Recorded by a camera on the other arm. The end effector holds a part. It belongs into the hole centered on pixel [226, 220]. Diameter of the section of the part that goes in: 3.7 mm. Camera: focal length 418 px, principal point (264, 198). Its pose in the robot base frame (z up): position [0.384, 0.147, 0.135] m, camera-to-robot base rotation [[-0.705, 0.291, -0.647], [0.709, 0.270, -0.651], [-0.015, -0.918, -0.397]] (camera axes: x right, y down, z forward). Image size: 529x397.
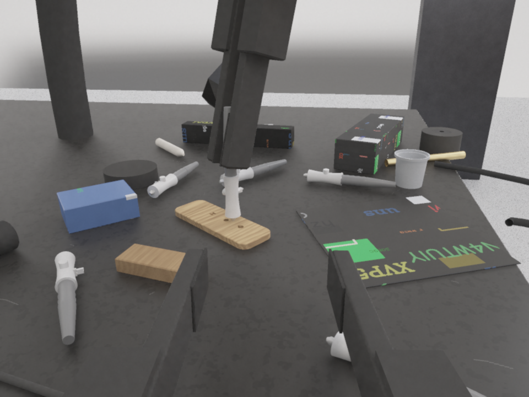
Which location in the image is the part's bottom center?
(233, 220)
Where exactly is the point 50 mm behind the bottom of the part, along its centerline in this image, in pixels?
(229, 151)
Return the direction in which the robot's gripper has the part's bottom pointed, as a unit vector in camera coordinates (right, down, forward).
[0.02, 0.92, 0.40]
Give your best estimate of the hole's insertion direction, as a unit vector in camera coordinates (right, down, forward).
[0.02, 0.92, 0.40]
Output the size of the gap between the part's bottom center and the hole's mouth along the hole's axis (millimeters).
0.7 mm
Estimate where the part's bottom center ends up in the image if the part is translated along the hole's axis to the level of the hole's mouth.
(233, 221)
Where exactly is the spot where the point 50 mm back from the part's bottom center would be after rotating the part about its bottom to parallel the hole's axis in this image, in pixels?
(229, 151)
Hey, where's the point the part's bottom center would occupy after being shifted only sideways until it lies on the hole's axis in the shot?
(226, 219)
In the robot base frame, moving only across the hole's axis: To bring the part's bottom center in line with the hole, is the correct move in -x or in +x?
+x
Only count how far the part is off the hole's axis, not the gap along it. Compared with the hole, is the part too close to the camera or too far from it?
Too close
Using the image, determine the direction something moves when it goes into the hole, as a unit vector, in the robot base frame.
[0.00, 0.00, -1.00]
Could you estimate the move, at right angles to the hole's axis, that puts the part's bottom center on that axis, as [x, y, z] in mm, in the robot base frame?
[1.9, -5.5, 0.0]
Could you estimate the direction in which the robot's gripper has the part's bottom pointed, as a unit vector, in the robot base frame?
[0.00, 0.00, -1.00]
